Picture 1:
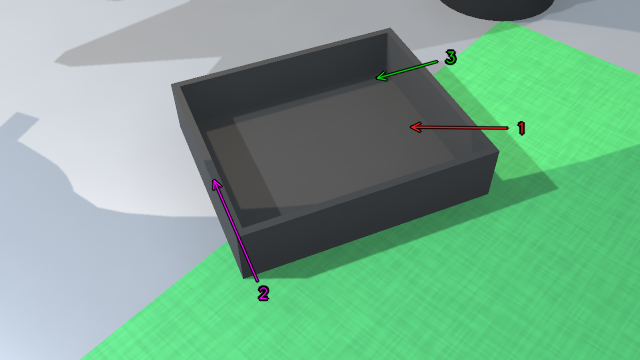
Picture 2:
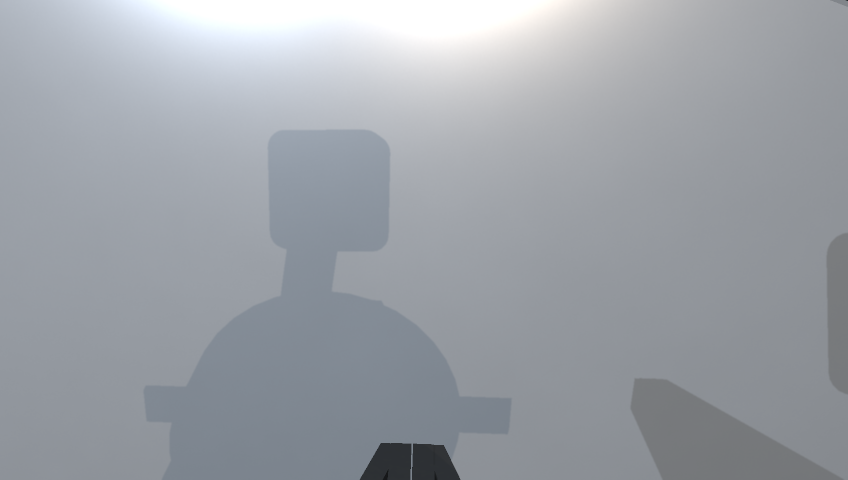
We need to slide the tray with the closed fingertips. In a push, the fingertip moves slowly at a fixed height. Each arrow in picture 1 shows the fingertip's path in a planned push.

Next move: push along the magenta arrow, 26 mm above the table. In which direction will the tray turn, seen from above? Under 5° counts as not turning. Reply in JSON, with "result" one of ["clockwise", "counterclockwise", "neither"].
{"result": "clockwise"}
